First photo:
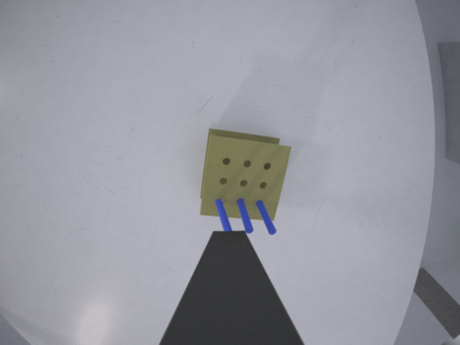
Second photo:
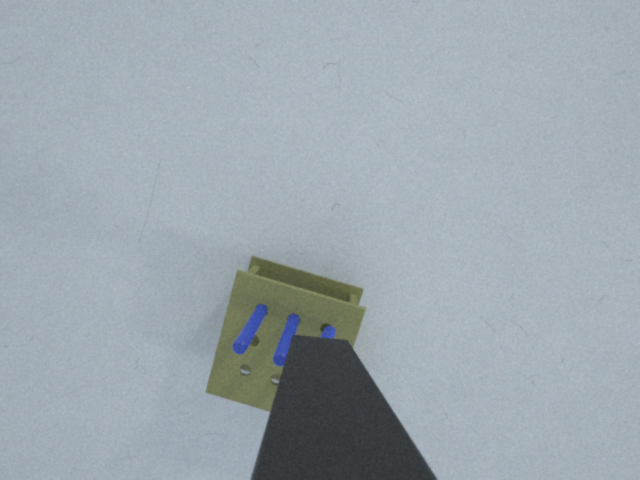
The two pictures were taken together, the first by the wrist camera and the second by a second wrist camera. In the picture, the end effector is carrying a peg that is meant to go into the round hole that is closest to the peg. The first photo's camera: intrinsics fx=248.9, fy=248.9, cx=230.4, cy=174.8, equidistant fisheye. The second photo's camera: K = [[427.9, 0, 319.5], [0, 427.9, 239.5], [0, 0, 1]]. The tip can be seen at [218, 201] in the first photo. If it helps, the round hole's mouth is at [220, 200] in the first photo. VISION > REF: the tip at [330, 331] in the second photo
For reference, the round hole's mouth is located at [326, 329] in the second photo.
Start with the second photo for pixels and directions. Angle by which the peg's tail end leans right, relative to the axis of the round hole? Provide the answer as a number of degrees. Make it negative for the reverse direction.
-6
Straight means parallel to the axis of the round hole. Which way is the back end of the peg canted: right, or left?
It's canted left.
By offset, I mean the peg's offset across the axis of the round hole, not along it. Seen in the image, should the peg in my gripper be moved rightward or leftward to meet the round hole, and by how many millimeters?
Leftward, 1.6 mm
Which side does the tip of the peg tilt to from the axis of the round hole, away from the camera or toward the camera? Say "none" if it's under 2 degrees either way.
away
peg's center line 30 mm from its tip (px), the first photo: [227, 230]
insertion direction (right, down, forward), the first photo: [-0.10, -0.34, 0.93]
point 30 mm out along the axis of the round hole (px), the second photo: [321, 365]
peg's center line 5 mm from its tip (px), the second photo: [328, 334]
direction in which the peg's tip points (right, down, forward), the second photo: [0.16, -0.05, 0.99]
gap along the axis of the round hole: 1.2 mm
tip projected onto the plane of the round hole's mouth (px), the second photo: [330, 330]
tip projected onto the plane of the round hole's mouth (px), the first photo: [218, 200]
